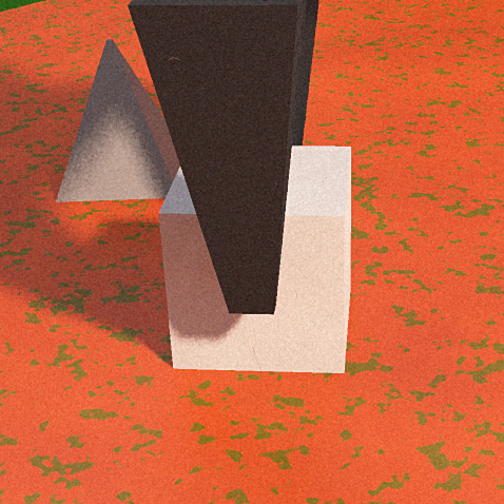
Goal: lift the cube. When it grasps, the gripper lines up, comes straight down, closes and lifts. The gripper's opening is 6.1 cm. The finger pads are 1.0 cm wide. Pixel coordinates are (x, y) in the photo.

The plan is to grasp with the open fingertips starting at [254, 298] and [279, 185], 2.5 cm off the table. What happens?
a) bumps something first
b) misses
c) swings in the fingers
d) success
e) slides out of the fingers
d
